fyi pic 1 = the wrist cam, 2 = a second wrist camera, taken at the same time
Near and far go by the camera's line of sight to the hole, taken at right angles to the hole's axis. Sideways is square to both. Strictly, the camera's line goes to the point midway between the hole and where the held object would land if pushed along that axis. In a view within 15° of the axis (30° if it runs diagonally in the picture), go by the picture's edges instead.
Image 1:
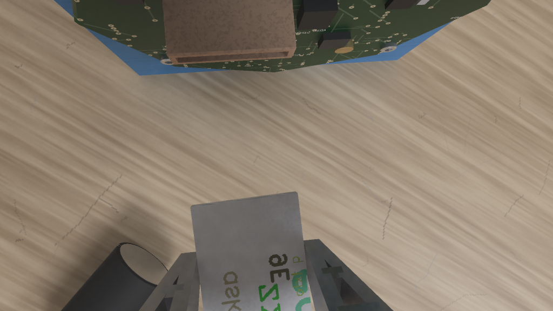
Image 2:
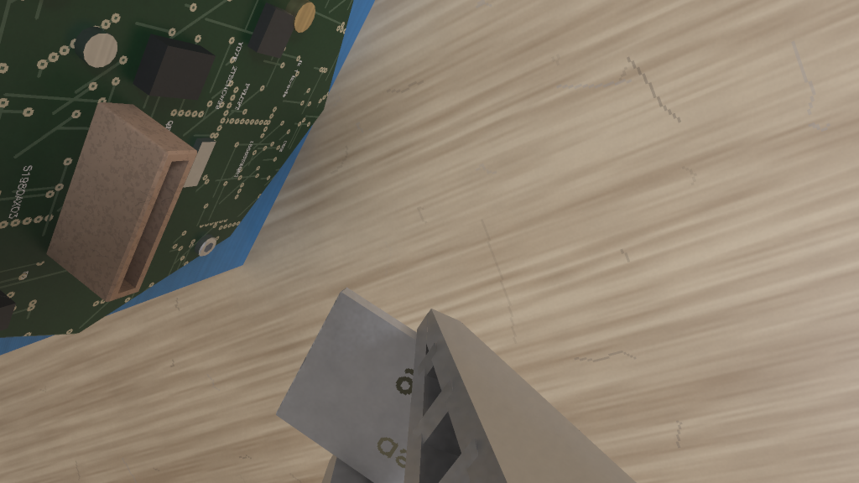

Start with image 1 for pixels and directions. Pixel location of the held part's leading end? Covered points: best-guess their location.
(244, 198)
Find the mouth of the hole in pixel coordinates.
(233, 57)
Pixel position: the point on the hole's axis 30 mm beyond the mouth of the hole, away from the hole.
(243, 187)
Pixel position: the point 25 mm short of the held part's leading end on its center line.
(258, 307)
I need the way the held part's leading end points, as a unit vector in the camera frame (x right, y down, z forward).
[-0.12, -0.99, -0.03]
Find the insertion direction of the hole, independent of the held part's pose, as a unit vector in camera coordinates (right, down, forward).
[-0.08, -1.00, 0.02]
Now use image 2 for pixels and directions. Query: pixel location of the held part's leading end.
(309, 352)
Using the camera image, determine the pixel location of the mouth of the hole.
(152, 229)
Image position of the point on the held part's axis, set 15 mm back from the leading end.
(393, 409)
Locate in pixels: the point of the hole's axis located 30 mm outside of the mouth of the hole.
(299, 341)
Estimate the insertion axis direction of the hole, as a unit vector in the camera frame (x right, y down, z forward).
[-0.81, -0.57, 0.14]
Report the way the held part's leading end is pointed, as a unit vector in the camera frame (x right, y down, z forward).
[-0.84, -0.53, 0.11]
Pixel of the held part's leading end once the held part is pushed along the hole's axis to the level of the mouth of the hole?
(148, 230)
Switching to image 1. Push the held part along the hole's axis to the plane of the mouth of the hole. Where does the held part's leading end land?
(232, 56)
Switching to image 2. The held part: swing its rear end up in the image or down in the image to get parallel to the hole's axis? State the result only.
down
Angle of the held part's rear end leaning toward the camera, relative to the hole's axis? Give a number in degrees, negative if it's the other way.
-1
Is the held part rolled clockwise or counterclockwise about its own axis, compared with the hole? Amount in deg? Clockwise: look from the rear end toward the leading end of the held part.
0°
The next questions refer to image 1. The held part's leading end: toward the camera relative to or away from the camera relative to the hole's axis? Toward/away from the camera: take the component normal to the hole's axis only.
toward
